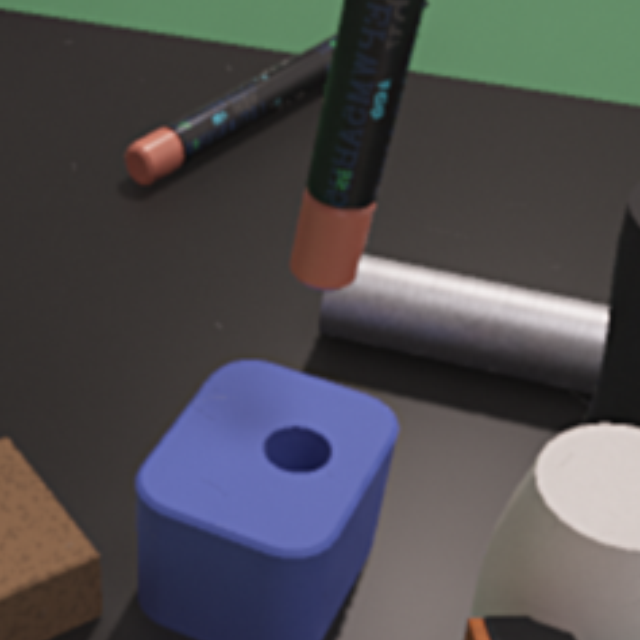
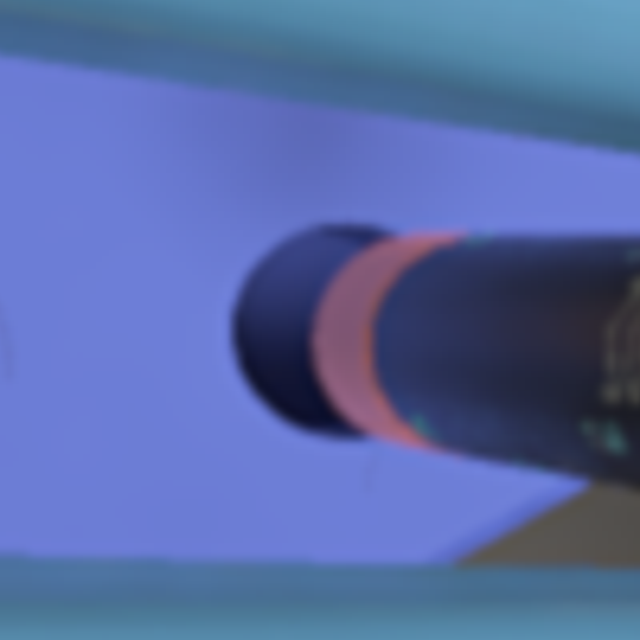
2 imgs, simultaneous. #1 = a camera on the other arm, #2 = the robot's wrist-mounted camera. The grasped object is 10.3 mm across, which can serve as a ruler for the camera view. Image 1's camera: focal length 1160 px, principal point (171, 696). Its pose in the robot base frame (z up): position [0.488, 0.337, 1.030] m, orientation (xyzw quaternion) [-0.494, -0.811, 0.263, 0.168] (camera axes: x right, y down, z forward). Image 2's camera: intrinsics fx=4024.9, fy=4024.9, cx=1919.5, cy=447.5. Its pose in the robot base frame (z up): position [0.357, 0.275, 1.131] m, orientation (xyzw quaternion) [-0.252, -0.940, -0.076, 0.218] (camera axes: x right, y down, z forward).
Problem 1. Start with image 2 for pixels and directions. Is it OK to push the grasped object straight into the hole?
Not yet. Swing the grasped object's rear end 6° left, pivoting on its leading end. Then push it straight in.
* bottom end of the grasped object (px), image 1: (322, 275)
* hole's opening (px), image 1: (297, 449)
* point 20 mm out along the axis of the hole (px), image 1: (310, 354)
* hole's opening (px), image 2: (348, 331)
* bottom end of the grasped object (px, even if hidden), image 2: (423, 340)
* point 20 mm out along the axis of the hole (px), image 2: (387, 335)
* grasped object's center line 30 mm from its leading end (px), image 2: (584, 356)
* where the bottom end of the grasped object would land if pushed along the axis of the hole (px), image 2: (352, 334)
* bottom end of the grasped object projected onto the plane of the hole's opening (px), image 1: (299, 449)
